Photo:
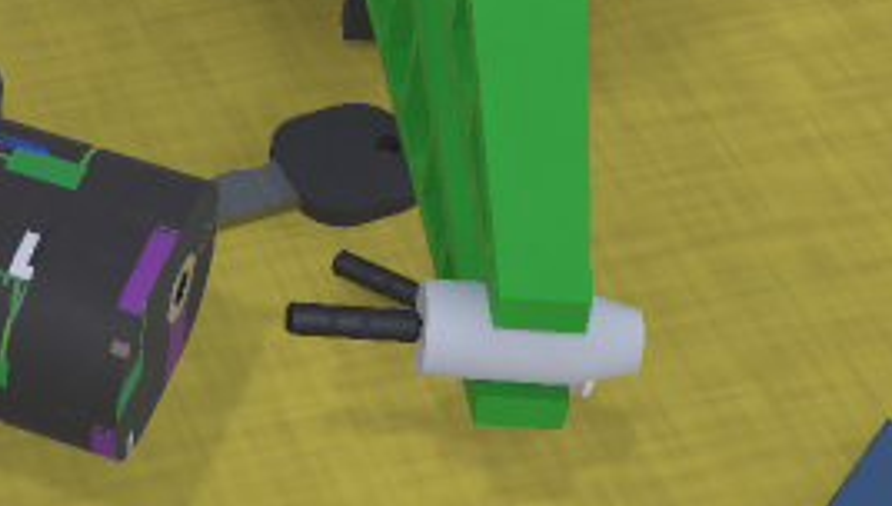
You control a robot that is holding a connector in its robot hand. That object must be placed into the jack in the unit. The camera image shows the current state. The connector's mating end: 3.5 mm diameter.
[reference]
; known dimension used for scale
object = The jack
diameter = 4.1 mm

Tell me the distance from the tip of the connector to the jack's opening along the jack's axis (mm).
11.5

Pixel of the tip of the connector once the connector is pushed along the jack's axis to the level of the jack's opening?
x=182, y=285

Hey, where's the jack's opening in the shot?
x=181, y=288

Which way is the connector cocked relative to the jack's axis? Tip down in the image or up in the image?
down

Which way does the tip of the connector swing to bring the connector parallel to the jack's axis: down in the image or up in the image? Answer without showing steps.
up

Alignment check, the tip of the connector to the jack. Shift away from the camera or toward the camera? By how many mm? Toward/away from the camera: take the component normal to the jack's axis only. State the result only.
0.3 mm toward

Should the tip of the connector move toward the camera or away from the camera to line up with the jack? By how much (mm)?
0.3 mm toward

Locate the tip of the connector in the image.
x=285, y=318

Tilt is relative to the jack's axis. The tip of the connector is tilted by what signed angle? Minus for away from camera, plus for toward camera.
+14°

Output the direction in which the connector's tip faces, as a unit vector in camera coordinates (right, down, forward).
[-0.99, -0.06, 0.09]

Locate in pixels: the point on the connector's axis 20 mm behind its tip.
x=478, y=330
